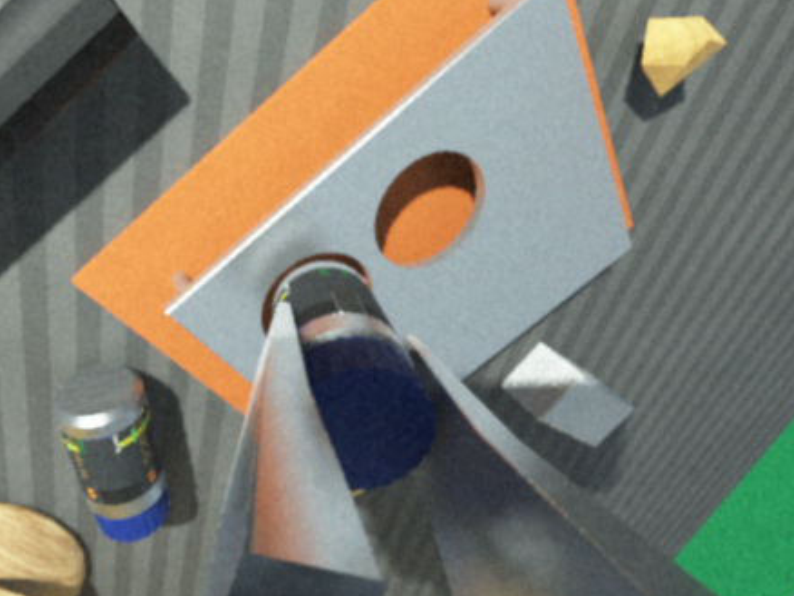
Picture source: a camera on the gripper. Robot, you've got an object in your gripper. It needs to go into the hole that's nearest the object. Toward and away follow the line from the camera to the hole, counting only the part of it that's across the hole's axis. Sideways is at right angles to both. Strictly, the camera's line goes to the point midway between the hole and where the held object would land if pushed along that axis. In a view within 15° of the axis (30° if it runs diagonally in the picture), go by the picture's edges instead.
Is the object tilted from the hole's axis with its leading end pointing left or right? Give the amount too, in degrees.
8° right
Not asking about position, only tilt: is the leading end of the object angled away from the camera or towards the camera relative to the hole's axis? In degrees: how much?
19° away
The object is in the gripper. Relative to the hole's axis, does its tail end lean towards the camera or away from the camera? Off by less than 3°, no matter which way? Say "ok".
towards
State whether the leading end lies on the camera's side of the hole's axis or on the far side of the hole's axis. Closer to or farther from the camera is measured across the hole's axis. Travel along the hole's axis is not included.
camera's side
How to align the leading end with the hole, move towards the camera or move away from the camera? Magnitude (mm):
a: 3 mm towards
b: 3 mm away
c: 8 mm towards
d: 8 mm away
d
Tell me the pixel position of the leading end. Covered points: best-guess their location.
[321, 306]
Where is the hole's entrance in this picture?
[318, 306]
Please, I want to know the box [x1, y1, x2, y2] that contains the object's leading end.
[279, 266, 363, 344]
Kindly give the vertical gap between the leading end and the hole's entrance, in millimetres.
10
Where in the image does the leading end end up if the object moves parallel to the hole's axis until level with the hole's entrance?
[308, 289]
